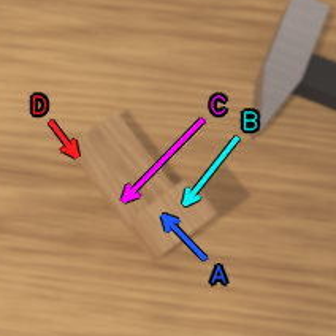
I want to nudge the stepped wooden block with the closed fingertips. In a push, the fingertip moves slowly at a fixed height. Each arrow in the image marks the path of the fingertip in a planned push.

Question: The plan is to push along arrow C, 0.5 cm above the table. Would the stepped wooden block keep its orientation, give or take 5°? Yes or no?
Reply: No
